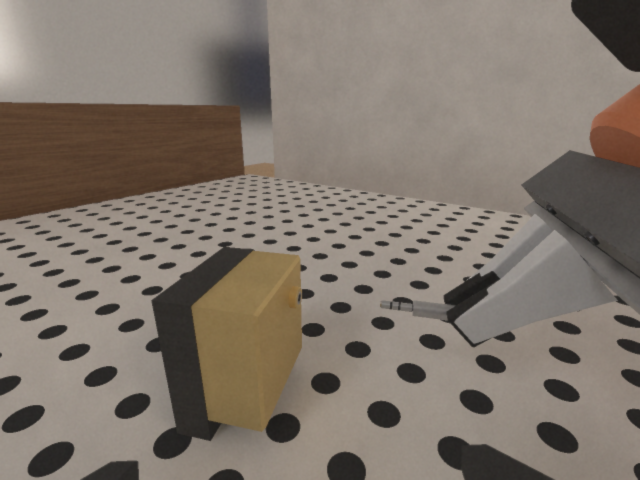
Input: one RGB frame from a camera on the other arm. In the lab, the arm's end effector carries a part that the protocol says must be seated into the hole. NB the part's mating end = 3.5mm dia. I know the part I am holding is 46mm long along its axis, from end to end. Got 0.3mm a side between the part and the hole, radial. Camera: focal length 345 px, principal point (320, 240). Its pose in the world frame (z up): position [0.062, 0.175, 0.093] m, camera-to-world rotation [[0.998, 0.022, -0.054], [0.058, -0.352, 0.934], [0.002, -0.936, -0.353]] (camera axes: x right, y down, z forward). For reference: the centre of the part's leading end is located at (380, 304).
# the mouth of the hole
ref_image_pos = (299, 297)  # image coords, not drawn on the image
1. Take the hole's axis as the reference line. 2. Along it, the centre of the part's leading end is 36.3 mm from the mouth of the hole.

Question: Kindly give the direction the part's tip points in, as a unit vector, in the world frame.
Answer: [-0.98, 0.18, 0.00]

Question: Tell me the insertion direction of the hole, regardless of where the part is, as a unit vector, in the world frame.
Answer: [-0.98, 0.18, 0.00]

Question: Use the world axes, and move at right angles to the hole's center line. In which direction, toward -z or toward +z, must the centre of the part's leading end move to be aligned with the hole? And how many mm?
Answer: 0.0 mm

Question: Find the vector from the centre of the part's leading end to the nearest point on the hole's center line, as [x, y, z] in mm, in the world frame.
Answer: [-0.6, -3.4, 0.0]

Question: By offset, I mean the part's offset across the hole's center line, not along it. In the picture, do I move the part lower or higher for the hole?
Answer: Move it lower in the picture.

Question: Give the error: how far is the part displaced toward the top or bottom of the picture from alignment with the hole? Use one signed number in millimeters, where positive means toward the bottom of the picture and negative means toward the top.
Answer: -1.8 mm

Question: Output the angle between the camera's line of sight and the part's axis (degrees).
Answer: 88°

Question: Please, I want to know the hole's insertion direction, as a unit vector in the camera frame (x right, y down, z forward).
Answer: [-0.97, -0.08, 0.22]

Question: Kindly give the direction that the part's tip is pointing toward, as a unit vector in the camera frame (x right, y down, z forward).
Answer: [-0.97, -0.08, 0.22]

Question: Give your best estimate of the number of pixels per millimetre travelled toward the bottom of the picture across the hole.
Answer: 2.2

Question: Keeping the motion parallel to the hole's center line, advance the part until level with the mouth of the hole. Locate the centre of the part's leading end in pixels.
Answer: (301, 294)

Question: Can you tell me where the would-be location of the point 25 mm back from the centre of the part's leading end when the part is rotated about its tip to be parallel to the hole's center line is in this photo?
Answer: (439, 311)
